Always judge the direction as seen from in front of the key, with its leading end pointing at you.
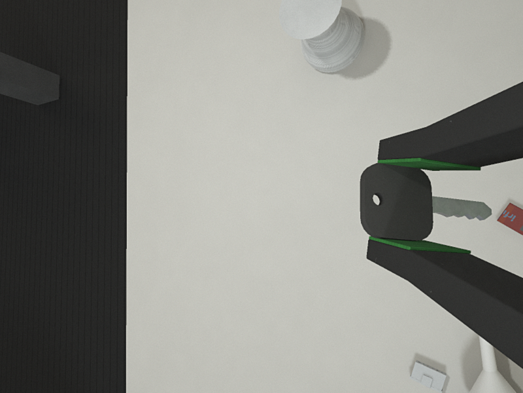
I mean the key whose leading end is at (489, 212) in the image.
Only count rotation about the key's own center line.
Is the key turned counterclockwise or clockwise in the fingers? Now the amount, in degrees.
Clockwise, 14°
